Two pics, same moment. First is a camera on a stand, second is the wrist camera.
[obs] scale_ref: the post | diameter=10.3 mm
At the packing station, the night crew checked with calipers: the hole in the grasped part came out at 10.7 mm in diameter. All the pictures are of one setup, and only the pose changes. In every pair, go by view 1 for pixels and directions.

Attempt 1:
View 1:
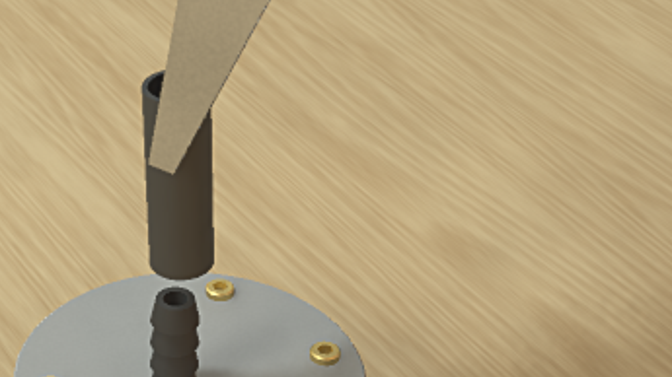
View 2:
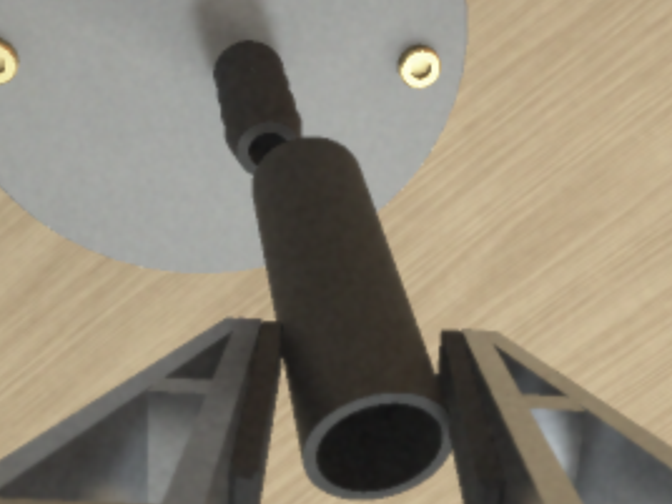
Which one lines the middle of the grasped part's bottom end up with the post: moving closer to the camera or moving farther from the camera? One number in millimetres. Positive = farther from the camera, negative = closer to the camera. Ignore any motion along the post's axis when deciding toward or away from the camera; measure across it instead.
3
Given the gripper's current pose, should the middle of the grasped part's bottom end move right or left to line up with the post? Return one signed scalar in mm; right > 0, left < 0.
-1
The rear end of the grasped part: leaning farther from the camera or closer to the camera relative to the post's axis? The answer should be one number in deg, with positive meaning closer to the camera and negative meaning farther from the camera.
-1
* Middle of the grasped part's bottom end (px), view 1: (181, 262)
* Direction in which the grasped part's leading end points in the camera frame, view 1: [0.12, 0.79, 0.60]

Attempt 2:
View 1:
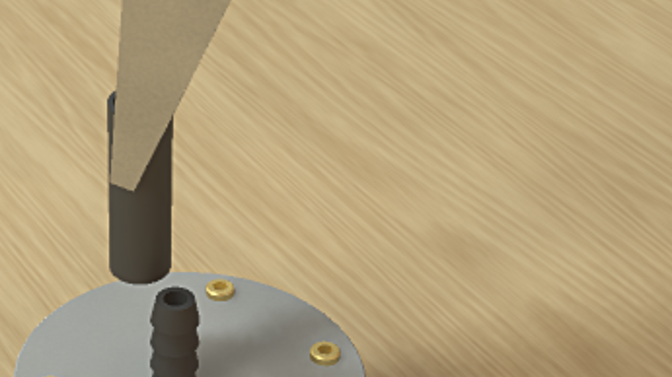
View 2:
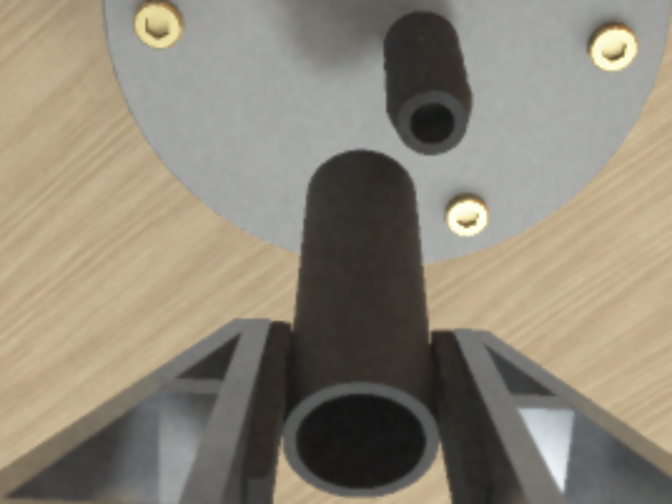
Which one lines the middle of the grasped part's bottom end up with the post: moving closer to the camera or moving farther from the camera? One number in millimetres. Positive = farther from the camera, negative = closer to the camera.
-10
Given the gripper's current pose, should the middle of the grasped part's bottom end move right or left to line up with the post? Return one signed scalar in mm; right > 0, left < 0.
7
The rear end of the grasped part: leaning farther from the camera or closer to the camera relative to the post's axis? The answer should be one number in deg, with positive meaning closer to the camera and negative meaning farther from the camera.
0
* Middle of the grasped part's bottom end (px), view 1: (140, 267)
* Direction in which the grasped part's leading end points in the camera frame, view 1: [0.08, 0.78, 0.62]

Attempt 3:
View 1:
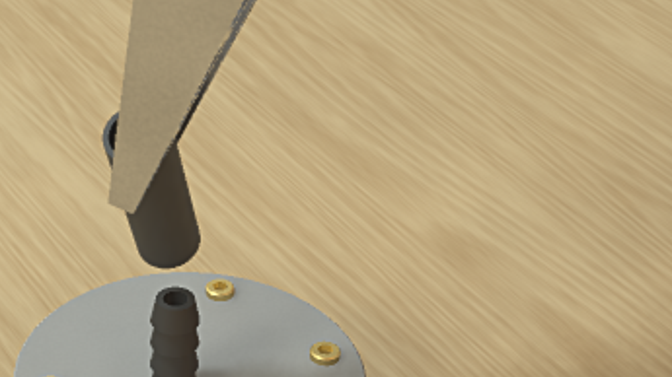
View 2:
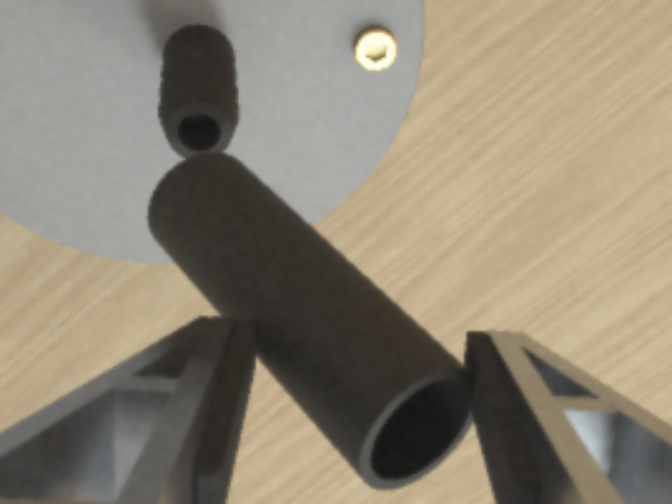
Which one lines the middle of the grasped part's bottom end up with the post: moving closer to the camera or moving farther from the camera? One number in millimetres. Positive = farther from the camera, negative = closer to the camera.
0
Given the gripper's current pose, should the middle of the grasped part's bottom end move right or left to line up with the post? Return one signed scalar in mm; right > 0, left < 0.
2
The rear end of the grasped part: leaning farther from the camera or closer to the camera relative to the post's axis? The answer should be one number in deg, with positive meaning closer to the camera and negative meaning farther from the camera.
26
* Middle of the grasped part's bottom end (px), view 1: (168, 241)
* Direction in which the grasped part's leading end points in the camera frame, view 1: [0.27, 0.43, 0.86]

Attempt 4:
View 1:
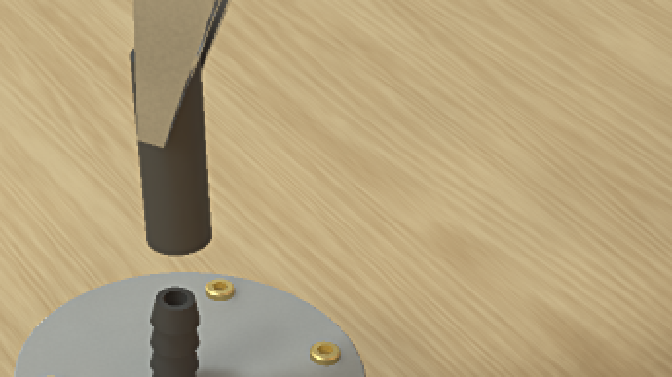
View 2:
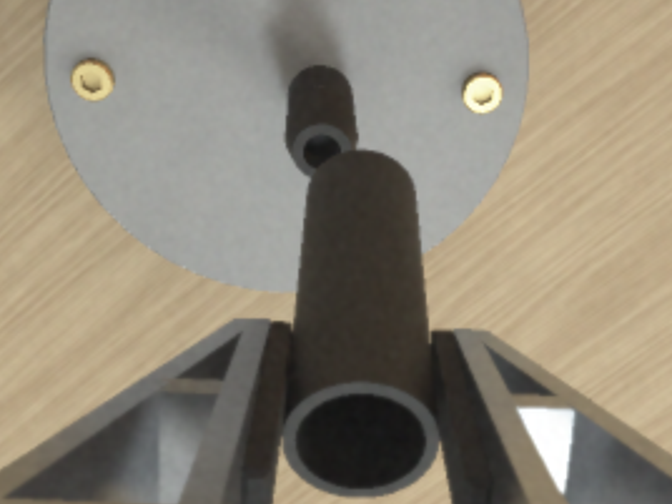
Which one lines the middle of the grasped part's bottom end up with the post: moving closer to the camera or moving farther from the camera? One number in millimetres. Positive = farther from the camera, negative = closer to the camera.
5
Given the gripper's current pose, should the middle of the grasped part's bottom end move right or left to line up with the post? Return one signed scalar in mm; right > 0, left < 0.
-1
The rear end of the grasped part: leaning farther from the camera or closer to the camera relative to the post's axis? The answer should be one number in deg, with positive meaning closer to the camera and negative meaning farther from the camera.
-4
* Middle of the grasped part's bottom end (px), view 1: (179, 239)
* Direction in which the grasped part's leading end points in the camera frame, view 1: [0.15, 0.82, 0.55]
